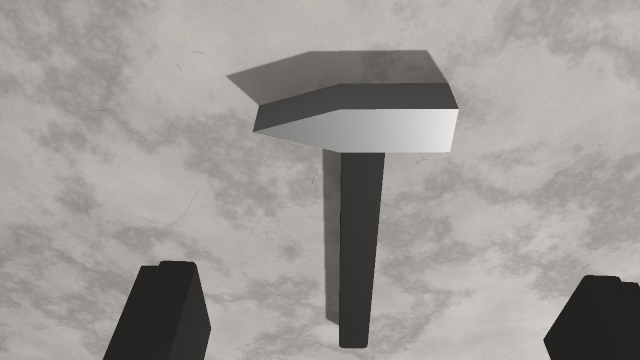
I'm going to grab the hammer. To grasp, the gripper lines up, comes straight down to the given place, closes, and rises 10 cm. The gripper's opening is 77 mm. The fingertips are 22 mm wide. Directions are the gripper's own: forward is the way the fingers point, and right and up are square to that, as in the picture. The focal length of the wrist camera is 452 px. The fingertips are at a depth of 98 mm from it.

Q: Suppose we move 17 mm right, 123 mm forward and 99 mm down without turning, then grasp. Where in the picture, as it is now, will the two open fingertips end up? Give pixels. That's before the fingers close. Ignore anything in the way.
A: [306, 219] and [443, 224]

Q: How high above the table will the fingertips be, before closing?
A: 7 mm

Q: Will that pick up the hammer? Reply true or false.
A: true
